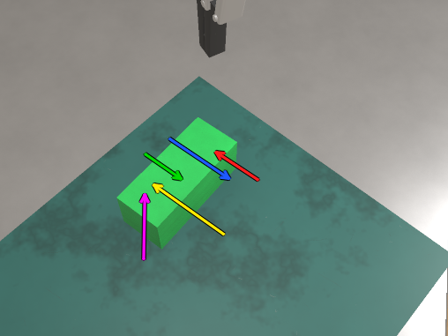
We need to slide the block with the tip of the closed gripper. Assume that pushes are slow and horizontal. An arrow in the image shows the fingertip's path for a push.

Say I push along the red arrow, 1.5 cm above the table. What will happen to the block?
It slides, and turns counterclockwise by about 25° (seen from above).
